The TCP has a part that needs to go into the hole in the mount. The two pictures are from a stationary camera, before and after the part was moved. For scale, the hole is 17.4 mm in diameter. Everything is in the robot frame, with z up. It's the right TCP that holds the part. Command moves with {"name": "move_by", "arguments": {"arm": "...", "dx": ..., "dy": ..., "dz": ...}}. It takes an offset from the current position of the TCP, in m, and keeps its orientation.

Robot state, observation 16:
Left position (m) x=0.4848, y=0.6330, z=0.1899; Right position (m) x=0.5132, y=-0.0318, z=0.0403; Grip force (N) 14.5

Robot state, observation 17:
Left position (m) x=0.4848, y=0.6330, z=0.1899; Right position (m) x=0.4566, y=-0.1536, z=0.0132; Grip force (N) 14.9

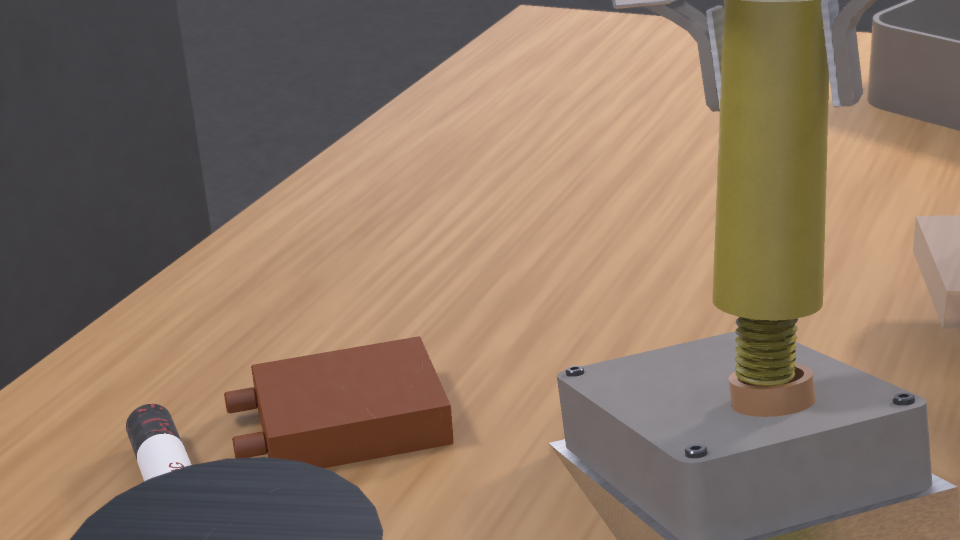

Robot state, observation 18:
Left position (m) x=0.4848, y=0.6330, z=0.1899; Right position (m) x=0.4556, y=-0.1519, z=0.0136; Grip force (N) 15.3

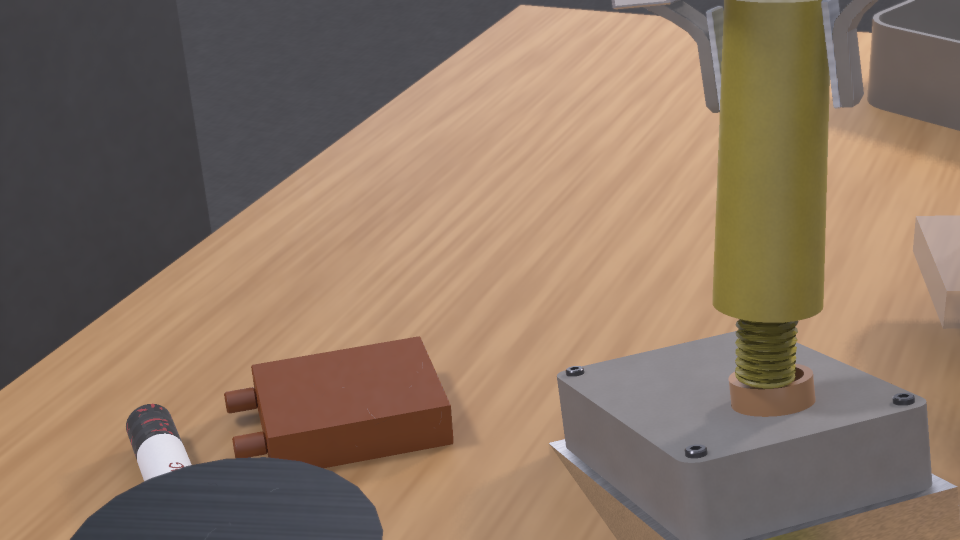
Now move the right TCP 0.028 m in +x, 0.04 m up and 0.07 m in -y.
{"name": "move_by", "arguments": {"arm": "right", "dx": 0.0280, "dy": -0.0700, "dz": 0.0400}}
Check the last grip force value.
15.3 N
